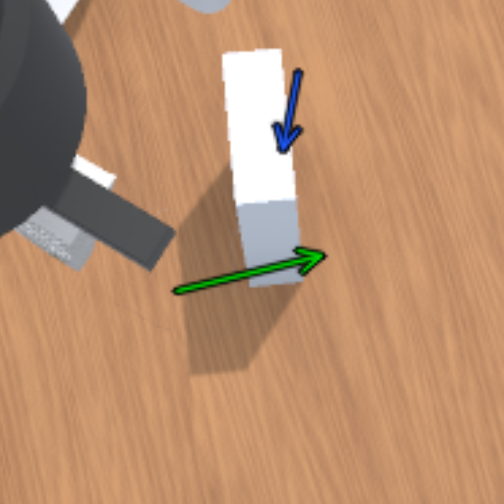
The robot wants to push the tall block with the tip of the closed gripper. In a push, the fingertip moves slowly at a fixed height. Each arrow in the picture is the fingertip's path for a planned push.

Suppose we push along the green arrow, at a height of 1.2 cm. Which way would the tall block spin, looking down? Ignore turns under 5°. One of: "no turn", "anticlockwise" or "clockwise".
anticlockwise
